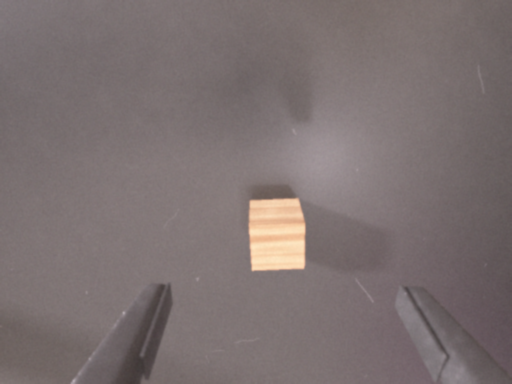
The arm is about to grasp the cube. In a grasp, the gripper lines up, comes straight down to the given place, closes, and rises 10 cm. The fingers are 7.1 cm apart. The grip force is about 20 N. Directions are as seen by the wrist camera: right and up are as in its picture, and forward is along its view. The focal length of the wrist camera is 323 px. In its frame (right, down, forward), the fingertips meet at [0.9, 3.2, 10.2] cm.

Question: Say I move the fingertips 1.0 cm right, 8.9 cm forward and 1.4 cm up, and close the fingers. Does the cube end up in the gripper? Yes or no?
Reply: Yes

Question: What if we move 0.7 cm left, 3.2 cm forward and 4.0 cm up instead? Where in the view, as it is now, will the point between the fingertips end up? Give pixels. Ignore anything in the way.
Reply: [261, 173]

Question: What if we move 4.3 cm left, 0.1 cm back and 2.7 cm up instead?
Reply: [147, 209]

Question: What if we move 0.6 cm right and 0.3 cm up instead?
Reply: [304, 283]

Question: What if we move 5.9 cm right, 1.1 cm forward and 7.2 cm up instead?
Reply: [448, 77]

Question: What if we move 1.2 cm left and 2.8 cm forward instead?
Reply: [248, 271]

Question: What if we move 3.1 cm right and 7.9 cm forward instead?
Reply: [327, 249]

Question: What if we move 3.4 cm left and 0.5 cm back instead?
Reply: [171, 299]
